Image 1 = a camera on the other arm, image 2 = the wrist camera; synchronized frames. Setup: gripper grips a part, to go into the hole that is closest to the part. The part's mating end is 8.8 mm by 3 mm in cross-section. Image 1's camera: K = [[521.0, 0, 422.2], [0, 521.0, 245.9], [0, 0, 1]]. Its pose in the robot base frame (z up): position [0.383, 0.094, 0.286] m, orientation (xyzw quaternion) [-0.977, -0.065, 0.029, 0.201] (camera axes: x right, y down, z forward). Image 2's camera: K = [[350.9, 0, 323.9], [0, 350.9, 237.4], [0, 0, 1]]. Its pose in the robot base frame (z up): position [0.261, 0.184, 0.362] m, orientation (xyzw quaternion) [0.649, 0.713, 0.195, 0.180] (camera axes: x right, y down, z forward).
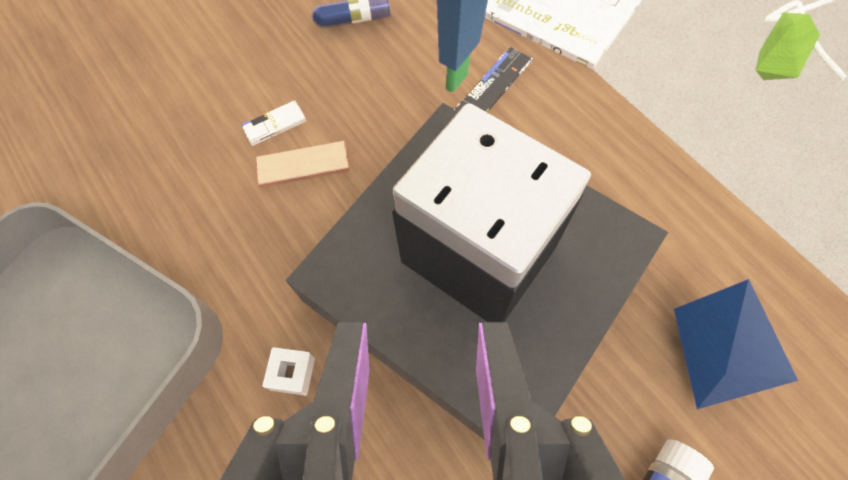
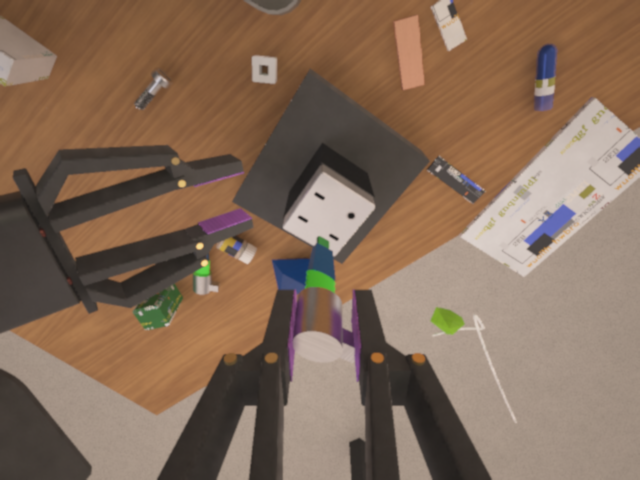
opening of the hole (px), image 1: (442, 195)
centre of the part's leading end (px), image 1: (456, 81)
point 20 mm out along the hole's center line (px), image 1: (442, 166)
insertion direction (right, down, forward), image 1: [0.03, 0.40, 0.92]
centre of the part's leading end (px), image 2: (323, 239)
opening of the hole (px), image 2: (319, 196)
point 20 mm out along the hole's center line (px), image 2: (319, 207)
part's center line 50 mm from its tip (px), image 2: (320, 292)
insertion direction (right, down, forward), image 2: [0.00, -0.51, 0.86]
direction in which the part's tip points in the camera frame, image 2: [0.02, -0.54, 0.84]
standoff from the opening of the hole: 59.4 mm
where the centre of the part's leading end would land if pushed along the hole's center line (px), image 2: (323, 200)
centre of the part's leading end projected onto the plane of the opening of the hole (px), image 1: (452, 188)
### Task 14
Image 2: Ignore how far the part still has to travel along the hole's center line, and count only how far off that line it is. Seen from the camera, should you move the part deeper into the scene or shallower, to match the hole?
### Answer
Shallower
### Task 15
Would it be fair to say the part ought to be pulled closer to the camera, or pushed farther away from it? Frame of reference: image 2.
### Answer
pulled
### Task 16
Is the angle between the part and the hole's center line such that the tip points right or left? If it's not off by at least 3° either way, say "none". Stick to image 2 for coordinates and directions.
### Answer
none
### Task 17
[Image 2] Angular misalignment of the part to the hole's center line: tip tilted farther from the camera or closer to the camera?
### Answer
closer
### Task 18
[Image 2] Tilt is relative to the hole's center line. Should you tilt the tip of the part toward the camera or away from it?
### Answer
away
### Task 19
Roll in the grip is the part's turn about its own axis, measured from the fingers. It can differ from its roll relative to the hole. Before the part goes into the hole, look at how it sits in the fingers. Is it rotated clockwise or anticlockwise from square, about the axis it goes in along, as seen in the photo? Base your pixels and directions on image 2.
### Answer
It's rotated clockwise from square.
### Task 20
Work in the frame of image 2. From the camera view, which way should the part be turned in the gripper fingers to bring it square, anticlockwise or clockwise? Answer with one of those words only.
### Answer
anticlockwise
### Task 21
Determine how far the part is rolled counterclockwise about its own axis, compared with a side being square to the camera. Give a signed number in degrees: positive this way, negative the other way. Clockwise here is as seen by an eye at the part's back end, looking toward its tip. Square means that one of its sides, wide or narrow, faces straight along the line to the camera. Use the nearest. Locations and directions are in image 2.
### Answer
-29
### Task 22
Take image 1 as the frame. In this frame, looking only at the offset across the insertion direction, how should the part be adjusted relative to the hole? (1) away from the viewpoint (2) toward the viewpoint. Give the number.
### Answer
2
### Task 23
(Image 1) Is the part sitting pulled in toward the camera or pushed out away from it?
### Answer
Pushed out away from the camera, 3.0 mm.
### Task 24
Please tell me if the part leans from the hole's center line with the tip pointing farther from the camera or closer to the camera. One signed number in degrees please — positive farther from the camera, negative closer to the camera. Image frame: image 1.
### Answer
+1
